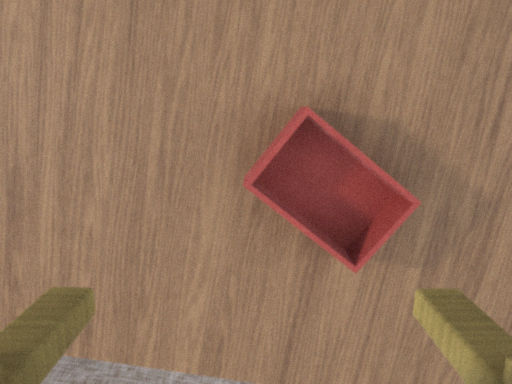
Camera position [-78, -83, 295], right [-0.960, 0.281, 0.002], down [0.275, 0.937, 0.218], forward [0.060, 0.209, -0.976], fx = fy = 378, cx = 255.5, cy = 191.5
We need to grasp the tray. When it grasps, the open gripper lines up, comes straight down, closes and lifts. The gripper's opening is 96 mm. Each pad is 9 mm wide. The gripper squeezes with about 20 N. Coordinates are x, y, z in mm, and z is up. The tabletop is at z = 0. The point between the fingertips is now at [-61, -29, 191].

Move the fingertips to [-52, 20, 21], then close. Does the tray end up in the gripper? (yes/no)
no

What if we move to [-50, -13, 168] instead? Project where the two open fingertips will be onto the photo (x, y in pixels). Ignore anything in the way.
[106, 315] and [365, 316]

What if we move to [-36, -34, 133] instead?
[91, 240] and [303, 241]

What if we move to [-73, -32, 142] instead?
[166, 228] and [391, 228]

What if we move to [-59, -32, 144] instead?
[132, 238] and [360, 239]

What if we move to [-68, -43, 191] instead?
[98, 250] and [427, 251]

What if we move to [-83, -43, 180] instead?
[156, 227] and [457, 228]

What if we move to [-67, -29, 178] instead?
[126, 274] and [412, 275]

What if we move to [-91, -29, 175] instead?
[196, 254] and [478, 255]
